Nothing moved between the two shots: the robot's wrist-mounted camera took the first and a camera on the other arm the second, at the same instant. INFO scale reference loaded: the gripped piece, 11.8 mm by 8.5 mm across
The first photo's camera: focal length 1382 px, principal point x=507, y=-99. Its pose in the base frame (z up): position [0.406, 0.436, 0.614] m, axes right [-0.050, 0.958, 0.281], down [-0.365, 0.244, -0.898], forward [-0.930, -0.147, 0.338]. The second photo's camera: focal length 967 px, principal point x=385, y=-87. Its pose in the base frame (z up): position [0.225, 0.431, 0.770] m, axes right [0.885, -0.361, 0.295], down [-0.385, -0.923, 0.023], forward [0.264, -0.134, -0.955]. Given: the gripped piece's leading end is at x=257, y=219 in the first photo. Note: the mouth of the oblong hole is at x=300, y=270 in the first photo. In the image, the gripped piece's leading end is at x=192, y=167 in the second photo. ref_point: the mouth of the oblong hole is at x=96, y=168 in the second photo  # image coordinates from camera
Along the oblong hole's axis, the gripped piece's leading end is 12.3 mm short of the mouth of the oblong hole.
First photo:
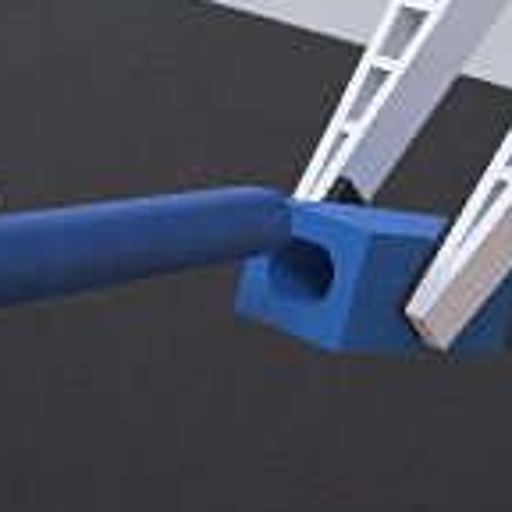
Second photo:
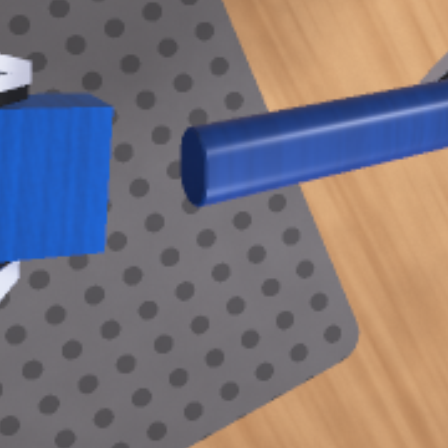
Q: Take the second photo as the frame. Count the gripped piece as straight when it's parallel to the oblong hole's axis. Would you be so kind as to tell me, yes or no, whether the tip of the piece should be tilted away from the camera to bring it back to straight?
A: Yes

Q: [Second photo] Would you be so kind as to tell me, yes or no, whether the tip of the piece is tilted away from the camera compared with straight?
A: No

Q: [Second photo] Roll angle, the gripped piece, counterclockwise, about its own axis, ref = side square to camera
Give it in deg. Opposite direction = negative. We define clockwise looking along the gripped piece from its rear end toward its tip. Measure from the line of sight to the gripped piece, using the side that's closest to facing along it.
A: 22.3

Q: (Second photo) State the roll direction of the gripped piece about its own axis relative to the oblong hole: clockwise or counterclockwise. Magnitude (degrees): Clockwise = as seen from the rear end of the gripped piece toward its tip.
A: 8.1 degrees counterclockwise

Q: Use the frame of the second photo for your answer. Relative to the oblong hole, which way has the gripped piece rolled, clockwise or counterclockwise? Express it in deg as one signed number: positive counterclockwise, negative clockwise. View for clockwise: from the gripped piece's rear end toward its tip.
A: 8.1

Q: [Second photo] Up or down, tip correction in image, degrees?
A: Up 8.0°

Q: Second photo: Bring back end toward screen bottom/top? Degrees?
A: Toward screen bottom, 8.0°

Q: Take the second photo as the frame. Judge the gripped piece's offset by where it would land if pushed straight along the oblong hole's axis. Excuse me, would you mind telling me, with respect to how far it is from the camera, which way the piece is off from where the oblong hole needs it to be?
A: Too near the camera

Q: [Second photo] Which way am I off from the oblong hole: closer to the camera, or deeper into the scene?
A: Closer to the camera.
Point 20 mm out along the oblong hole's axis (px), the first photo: x=198, y=264
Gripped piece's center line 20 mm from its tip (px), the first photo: x=153, y=236
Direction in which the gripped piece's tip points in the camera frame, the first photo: [0.46, 0.11, 0.88]
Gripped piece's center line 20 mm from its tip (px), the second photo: x=309, y=142
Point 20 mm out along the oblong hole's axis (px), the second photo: x=227, y=161
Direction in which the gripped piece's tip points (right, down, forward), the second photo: [-0.80, 0.04, -0.59]
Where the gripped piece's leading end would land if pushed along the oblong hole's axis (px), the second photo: x=106, y=172
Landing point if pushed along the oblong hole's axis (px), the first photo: x=316, y=225

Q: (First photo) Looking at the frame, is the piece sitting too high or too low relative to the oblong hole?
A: Too high

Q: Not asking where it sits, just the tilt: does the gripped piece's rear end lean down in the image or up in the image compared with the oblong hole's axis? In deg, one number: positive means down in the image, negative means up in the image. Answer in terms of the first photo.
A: 9.2

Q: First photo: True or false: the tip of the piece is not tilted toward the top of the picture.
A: False
